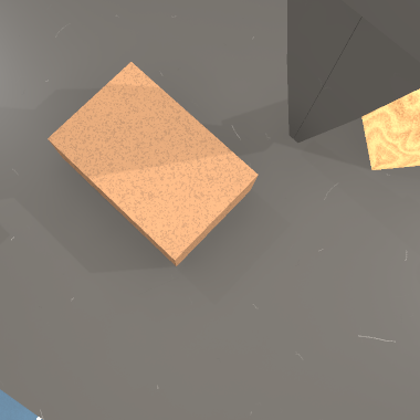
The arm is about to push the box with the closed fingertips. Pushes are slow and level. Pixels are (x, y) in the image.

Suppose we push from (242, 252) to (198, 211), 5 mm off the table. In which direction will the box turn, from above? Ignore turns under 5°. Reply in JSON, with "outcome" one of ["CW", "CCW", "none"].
{"outcome": "none"}
